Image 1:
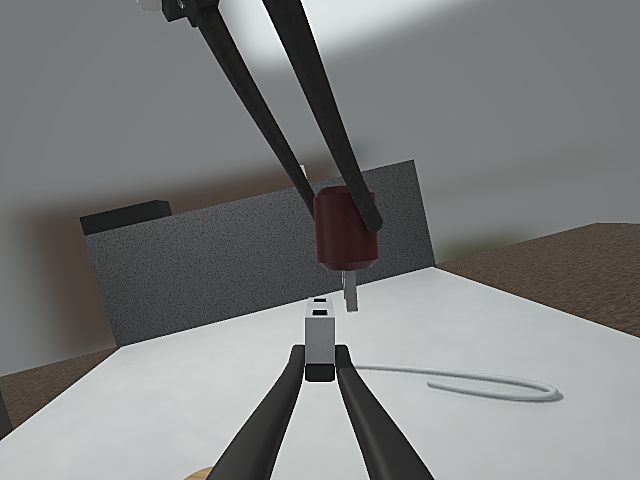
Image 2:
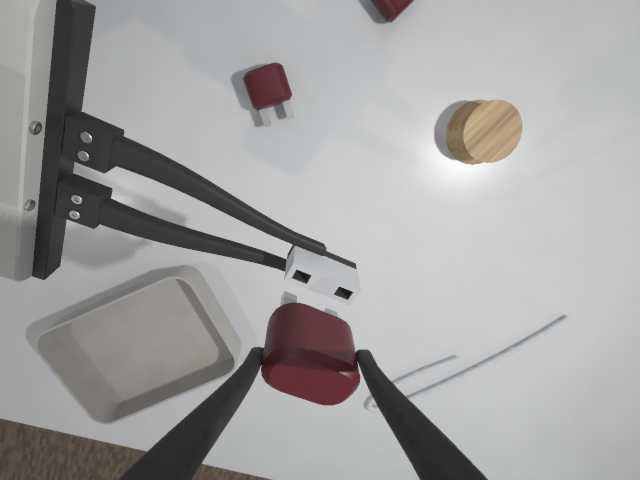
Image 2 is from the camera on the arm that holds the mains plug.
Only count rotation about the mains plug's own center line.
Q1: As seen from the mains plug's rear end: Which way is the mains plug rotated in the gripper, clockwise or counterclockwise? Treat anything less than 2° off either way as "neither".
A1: Clockwise

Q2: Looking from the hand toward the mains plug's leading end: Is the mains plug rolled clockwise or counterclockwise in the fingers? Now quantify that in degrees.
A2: 26° clockwise

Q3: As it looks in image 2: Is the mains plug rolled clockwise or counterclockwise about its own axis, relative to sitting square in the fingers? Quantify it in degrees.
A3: 26° clockwise

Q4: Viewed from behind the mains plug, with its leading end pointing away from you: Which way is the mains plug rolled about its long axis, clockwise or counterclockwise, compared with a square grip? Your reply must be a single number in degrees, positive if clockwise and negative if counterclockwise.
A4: 26
